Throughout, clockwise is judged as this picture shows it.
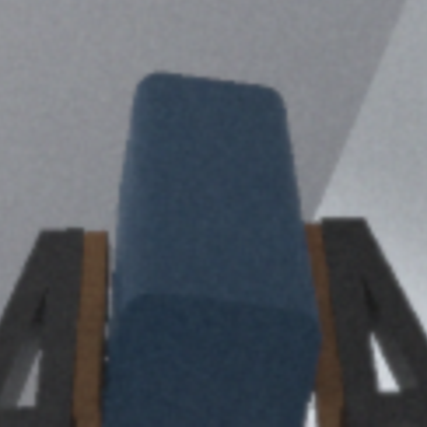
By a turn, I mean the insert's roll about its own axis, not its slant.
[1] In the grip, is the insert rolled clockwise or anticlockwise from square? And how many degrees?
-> 11 degrees clockwise
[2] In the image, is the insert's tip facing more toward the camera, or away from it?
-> Away
